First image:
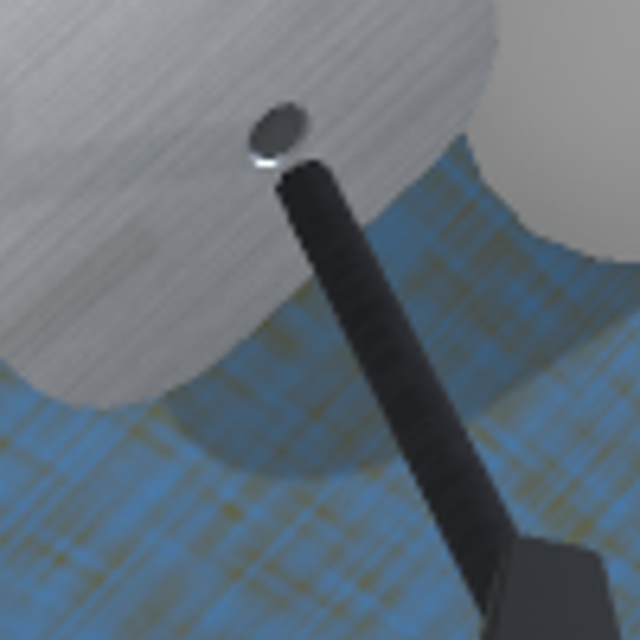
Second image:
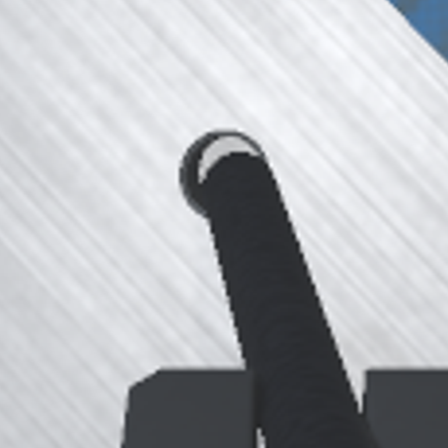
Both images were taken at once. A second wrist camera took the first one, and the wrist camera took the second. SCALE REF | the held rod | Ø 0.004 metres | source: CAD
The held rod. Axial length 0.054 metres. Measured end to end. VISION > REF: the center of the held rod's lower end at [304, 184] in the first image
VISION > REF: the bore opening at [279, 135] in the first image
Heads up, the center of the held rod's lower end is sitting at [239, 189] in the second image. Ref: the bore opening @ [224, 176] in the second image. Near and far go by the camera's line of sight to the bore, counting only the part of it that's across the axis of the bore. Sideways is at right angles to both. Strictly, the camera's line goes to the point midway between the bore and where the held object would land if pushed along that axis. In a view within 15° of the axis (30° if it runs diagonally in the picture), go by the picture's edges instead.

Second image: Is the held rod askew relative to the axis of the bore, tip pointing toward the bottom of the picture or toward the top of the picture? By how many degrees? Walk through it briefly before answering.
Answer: Tip at [239, 189]
30 mm back along its center line: [286, 342]
If it were straight, that would be at [226, 201]
The difference has a component of 141.4 px toward the bottom of the picture
At about 23.75 px/mm, that's 141.4 / 23.75 = 6.0 mm
Its tail end leans asin(6.0 / 30) = 12° that way, so its tip points toward the top of the picture
=> 12 deg up
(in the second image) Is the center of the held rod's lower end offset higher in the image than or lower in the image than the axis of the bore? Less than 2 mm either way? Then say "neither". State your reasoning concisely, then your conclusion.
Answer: Tip at [239, 189], bore at [224, 176]
Gap along the axis ≈ 4.9 mm
Pushed straight in, it lands at [240, 187]
Its miss has a component of 11.5 px toward the bottom of the picture
Scale that way ≈ 18.72 px/mm
Offset = 11.5 / 18.72 = 0.6 mm
=> neither
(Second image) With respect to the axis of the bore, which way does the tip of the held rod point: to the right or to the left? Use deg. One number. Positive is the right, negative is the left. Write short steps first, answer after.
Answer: Tip at [239, 189]
30 mm back along its center line: [286, 342]
If it were straight, that would be at [226, 201]
The difference has a component of 59.9 px to the right
At about 23.0 px/mm, that's 59.9 / 23.0 = 2.6 mm
Its tail end leans asin(2.6 / 30) = 5° that way, so its tip points to the left
=> -5
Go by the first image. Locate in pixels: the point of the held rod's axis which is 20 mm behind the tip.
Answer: [406, 387]
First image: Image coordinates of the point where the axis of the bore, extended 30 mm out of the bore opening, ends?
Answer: [529, 393]
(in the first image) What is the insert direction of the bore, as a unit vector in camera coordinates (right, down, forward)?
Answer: [-0.57, -0.45, 0.69]
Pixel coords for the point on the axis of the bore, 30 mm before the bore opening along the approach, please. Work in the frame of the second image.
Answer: [209, 185]
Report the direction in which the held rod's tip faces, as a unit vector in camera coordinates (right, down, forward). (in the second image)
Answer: [-0.09, 0.01, 1.00]
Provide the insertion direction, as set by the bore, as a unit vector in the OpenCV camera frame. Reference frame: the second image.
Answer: [0.00, 0.21, 0.98]
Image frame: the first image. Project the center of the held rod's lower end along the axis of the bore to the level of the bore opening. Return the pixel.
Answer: [268, 147]
